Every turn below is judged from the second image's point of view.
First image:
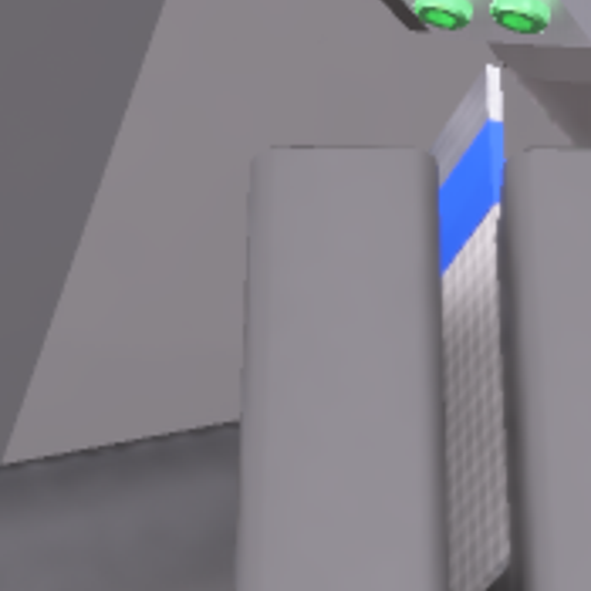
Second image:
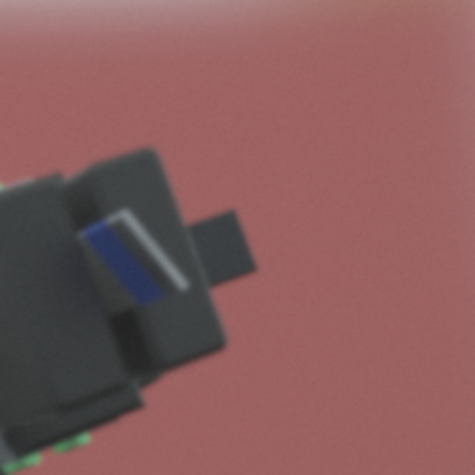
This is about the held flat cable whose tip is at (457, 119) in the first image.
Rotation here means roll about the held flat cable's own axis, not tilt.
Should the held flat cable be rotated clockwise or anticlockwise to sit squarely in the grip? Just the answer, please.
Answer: clockwise
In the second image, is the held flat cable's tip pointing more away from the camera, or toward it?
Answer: toward
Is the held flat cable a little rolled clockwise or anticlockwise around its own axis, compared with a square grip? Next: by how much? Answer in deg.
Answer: anticlockwise, 22°
